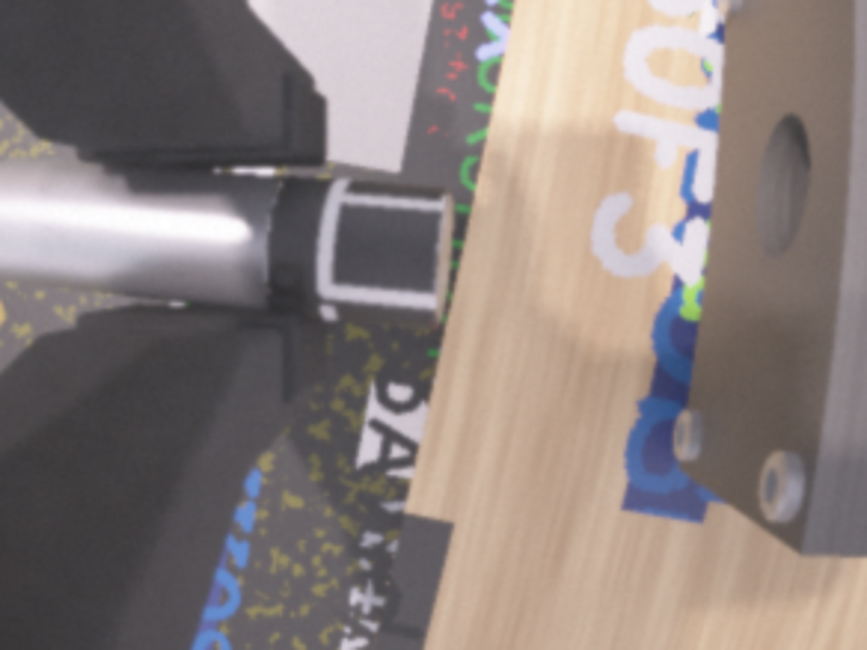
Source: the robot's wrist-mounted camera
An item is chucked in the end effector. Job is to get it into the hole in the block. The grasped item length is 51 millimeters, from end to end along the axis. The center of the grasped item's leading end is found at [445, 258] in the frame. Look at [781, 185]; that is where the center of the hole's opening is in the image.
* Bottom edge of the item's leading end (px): [439, 329]
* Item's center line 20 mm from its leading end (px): [253, 241]
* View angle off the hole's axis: 69°
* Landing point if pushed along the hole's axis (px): [786, 302]

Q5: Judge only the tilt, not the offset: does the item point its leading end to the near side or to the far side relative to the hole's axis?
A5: Near side

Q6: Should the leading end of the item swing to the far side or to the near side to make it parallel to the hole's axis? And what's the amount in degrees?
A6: 5° to the far side

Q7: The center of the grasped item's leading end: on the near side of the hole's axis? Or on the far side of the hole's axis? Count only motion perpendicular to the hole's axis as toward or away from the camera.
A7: Near side

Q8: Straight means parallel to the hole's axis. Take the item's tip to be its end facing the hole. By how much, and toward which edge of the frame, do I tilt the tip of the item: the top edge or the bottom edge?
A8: 3° toward the bottom edge

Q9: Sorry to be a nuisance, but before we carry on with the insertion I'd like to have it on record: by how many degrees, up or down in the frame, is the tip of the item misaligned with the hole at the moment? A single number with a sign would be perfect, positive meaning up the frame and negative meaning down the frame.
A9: +3°
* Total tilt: 6°
